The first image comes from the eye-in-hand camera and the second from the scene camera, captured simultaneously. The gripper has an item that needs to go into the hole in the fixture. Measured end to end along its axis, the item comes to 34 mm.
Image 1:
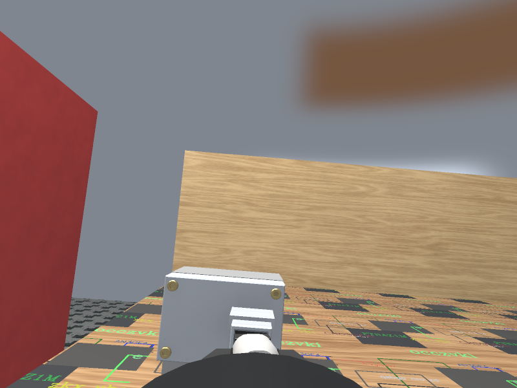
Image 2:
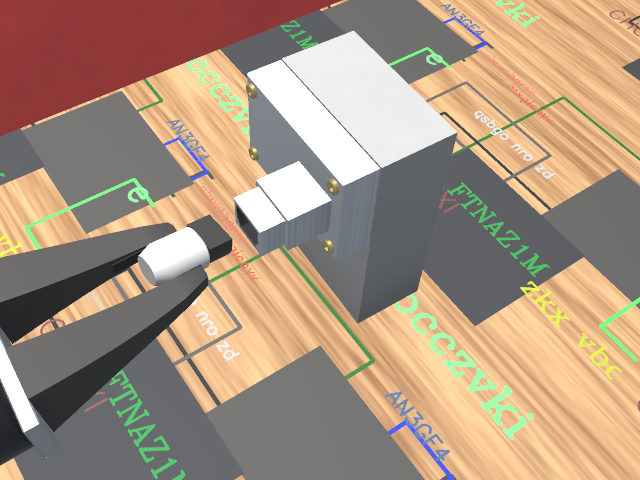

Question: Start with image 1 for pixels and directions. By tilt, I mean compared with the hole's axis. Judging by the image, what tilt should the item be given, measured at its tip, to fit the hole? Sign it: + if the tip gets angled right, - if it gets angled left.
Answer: 5°
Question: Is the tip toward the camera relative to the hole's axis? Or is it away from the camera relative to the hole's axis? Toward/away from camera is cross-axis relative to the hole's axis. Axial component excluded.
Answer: toward
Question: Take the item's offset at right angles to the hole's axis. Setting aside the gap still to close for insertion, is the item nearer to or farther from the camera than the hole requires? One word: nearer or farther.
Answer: nearer
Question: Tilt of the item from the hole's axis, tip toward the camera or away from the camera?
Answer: away
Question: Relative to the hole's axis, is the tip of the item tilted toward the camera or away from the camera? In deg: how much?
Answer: away, 7 deg
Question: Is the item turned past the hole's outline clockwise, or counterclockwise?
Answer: counterclockwise
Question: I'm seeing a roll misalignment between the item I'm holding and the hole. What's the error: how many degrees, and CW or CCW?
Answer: 4° CCW
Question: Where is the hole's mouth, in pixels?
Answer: (250, 343)
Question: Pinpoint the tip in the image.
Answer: (250, 346)
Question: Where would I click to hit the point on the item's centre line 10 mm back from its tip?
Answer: (252, 351)
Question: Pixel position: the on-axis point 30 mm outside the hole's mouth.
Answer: (249, 366)
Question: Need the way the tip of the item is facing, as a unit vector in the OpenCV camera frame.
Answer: [-0.10, 0.23, 0.97]
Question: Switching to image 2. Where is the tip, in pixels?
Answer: (221, 236)
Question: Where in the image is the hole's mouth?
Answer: (247, 227)
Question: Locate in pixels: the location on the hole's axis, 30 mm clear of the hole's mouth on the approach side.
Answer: (181, 258)
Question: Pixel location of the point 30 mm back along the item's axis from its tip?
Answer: (155, 266)
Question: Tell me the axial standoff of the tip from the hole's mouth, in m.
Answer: 0.012 m
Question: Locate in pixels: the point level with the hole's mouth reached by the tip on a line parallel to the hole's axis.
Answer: (247, 223)
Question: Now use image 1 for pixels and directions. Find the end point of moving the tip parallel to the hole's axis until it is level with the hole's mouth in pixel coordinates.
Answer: (251, 338)
